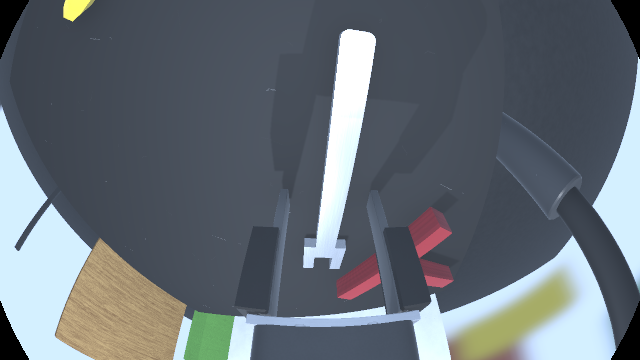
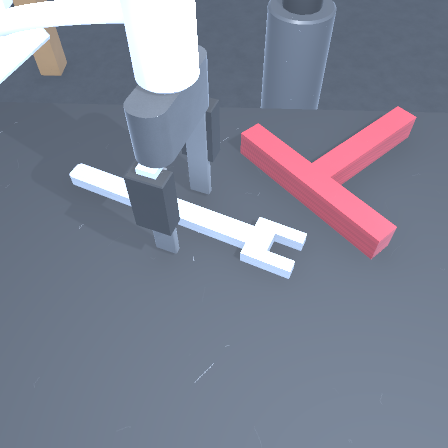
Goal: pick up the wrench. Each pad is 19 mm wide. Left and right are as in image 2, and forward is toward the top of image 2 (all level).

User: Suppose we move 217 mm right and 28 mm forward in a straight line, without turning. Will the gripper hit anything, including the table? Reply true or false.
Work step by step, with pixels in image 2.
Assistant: Path of the gripper's tip: (185, 217) to (425, 191)
Height above the table: 5 mm to 5 mm
After 46 mm, a finger hits the wrench at (233, 237).
Answer: true
